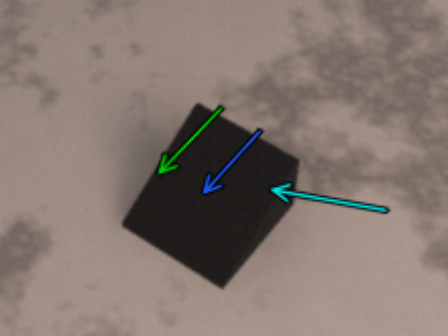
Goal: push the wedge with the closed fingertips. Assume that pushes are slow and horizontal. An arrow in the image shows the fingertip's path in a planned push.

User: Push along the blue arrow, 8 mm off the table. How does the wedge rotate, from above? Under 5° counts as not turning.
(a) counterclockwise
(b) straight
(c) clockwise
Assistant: a
